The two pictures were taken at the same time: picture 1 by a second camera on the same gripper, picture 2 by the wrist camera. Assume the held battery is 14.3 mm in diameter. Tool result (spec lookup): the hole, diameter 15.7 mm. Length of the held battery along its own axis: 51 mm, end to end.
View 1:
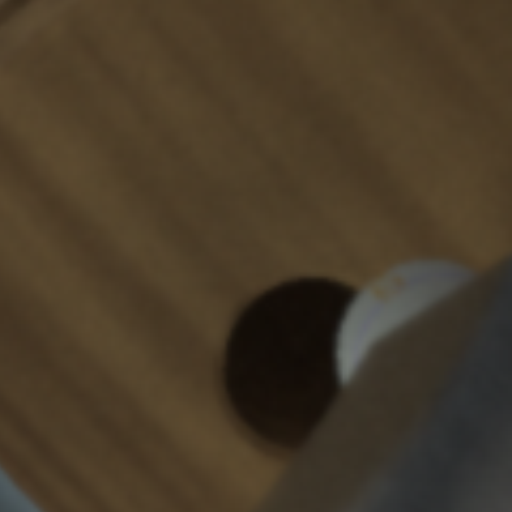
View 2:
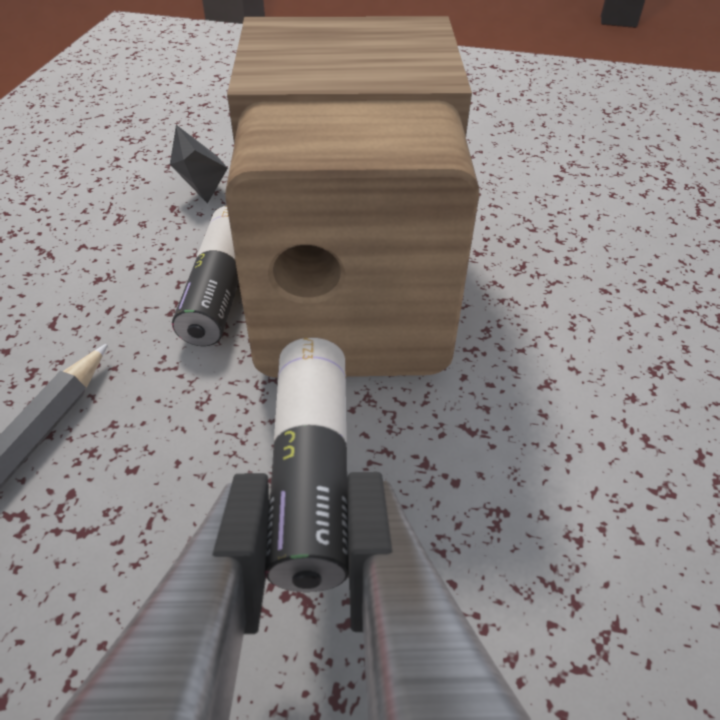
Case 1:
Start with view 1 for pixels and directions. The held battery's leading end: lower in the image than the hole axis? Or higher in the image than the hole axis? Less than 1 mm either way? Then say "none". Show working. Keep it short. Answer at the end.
Tip at (425, 348), hole at (313, 367)
Gap along the axis ≈ 19.5 mm
Pushed straight in, it lands at (368, 298)
Its miss has a component of 64.5 px toward the top of the picture
Scale that way ≈ 11.13 px/mm
Offset = 64.5 / 11.13 = 5.8 mm
=> Higher

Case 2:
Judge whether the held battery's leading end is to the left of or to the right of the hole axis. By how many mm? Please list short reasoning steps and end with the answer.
Tip at (425, 348), hole at (313, 367)
Gap along the axis ≈ 19.5 mm
Pushed straight in, it lands at (368, 298)
Its miss has a component of 57.6 px to the right
Scale that way ≈ 11.14 px/mm
Offset = 57.6 / 11.14 = 5.2 mm
=> 5.2 mm right
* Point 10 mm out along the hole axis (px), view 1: (337, 395)
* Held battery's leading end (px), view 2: (312, 359)
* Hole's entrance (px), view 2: (306, 275)
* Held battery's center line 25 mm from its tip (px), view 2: (310, 453)
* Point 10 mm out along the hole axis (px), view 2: (305, 304)
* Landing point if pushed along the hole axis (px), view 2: (313, 299)
